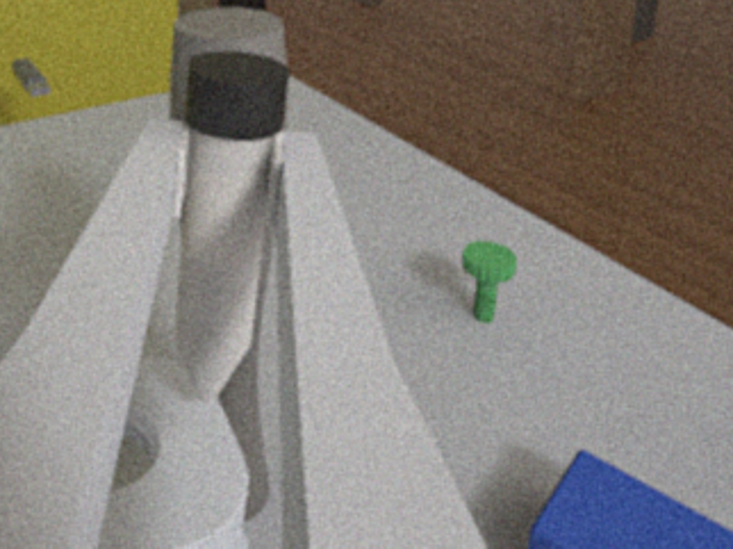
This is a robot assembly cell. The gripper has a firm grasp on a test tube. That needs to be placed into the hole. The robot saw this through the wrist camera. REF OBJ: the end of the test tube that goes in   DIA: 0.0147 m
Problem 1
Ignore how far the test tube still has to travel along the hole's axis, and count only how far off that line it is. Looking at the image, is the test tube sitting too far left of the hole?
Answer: No

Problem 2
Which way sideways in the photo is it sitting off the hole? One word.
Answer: right

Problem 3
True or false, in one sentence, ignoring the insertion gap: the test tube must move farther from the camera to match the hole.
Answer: False, it must not move farther from the camera.

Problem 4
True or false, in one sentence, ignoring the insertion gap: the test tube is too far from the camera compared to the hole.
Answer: True, it is too far from the camera.
